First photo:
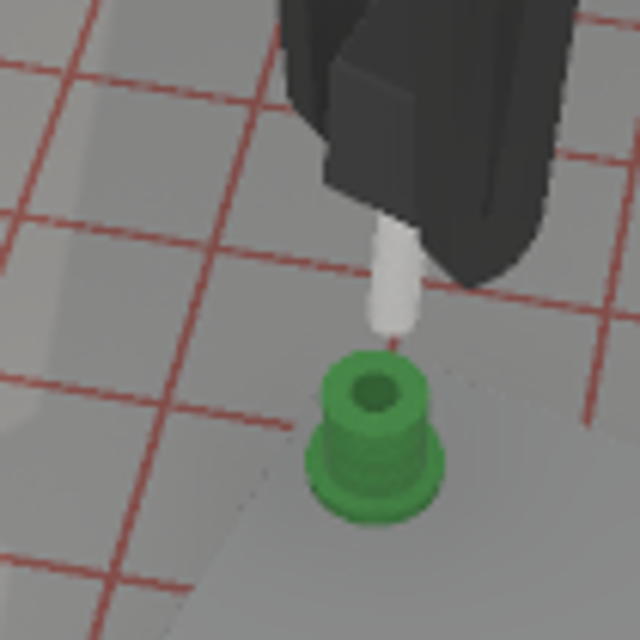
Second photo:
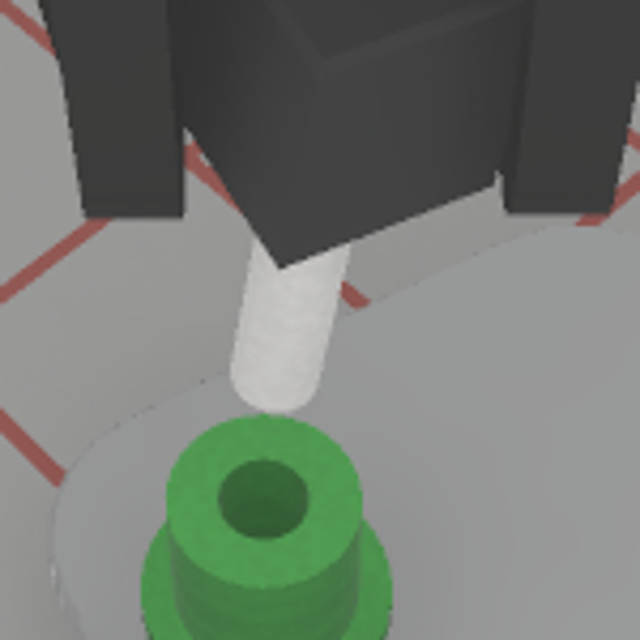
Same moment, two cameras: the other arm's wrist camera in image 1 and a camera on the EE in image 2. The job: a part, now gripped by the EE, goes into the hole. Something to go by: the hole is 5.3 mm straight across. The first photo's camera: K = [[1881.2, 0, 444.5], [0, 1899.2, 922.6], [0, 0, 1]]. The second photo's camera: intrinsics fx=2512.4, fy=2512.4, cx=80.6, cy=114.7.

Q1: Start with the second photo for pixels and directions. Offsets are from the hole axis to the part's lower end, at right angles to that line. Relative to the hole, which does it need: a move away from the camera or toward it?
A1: toward
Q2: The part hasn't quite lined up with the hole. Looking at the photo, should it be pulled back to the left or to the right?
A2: It should be pulled back to the left.
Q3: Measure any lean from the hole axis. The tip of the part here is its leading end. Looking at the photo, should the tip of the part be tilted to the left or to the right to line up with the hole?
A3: To the right.
